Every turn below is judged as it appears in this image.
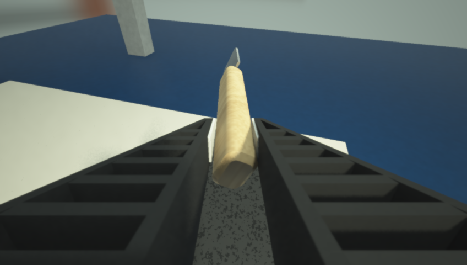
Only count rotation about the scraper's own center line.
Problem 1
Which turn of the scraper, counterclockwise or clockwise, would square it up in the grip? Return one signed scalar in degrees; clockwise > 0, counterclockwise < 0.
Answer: -28
